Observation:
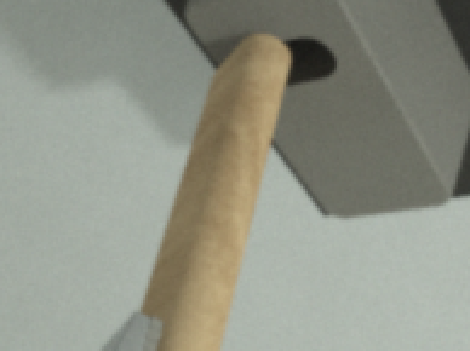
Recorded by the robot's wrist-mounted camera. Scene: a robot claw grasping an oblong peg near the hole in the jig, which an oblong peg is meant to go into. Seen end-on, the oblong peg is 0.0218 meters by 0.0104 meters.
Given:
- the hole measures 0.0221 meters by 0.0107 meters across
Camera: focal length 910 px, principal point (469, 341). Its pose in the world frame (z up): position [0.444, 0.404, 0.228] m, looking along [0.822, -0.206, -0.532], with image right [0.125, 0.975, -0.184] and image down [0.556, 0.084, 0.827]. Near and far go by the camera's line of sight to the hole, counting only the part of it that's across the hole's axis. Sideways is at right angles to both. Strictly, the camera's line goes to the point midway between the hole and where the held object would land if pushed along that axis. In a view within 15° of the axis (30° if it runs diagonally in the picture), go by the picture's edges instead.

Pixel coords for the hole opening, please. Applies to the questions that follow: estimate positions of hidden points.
(288, 63)
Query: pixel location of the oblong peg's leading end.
(251, 70)
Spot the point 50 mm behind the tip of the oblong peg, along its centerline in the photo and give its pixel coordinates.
(199, 255)
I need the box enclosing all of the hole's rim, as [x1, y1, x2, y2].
[241, 37, 336, 88]
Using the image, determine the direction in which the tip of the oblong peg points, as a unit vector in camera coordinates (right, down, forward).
[0.06, -0.84, 0.55]
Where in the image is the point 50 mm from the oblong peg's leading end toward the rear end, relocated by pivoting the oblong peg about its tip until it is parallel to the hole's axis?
(165, 253)
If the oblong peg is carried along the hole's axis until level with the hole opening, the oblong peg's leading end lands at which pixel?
(253, 65)
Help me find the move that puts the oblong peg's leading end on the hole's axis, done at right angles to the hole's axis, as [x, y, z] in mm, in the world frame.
[-0.8, 8.3, 0.0]
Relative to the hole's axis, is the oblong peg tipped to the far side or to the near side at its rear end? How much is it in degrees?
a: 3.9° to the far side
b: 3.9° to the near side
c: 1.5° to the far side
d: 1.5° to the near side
b
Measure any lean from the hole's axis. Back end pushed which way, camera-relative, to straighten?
Away from the camera.
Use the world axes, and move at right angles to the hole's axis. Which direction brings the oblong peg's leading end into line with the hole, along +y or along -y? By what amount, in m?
+y, 0.008 m
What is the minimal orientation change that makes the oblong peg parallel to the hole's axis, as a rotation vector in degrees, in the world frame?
[7, -1, 0]
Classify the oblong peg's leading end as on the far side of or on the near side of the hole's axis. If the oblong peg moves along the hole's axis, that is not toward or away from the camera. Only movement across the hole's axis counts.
far side
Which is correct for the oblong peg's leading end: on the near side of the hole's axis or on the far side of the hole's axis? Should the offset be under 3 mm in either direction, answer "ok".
far side
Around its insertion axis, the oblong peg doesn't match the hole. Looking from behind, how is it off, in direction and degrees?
Counter-clockwise by 25.4°
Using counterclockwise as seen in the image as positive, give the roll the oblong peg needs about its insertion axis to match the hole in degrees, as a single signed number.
-25.4
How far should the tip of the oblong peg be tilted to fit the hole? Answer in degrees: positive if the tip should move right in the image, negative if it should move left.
+6.3°
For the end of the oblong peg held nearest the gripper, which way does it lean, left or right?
right
